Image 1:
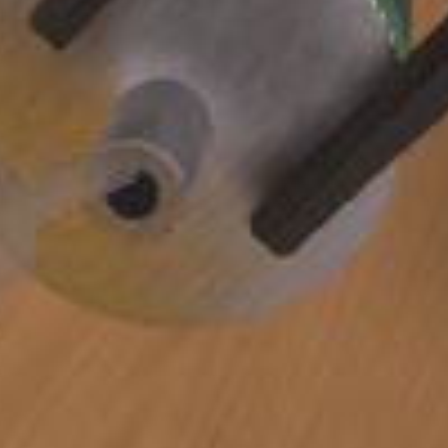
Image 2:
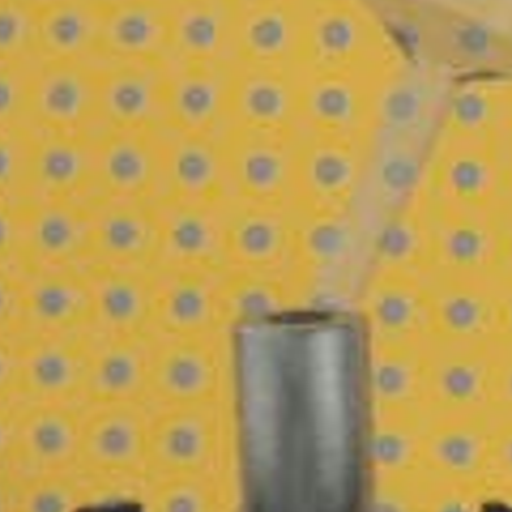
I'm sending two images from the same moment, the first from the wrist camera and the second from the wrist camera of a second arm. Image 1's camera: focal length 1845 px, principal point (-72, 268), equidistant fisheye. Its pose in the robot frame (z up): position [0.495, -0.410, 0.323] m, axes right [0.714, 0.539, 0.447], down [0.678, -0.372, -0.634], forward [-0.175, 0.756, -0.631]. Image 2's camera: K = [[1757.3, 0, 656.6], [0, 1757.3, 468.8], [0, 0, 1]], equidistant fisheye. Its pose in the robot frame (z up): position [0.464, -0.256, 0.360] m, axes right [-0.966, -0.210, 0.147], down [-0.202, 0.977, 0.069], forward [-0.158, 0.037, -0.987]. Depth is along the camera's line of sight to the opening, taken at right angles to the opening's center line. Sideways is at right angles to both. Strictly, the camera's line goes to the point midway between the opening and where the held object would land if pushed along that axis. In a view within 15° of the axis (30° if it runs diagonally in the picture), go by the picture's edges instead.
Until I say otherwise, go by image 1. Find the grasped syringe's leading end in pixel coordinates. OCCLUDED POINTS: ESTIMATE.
(123, 163)
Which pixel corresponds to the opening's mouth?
(132, 193)
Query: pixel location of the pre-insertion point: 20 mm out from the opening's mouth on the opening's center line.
(97, 272)
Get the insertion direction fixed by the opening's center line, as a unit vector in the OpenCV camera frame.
[0.26, -0.39, 0.88]
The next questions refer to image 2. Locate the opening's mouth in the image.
(300, 317)
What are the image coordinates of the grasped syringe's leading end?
(332, 302)
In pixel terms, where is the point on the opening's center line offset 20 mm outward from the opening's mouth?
(292, 63)
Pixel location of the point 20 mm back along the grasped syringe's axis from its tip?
(435, 69)
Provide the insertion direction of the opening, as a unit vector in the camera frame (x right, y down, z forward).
[0.00, 0.97, 0.26]
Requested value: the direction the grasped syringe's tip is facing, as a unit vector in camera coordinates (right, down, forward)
[-0.39, 0.92, -0.03]
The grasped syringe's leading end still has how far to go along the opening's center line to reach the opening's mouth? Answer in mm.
1.5 mm
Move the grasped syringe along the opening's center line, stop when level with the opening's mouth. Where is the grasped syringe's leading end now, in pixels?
(332, 322)
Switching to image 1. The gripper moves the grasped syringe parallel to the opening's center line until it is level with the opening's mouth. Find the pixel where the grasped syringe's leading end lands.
(125, 157)
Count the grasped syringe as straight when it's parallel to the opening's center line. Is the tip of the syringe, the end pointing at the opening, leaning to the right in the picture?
Yes
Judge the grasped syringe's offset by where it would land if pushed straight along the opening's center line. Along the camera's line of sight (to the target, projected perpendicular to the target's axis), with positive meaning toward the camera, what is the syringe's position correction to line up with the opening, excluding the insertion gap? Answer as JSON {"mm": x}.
{"mm": -3.2}
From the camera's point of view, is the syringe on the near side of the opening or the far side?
The near side.
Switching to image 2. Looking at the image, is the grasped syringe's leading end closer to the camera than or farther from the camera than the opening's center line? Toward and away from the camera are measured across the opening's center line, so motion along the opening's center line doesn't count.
closer
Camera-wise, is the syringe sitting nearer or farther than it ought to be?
nearer
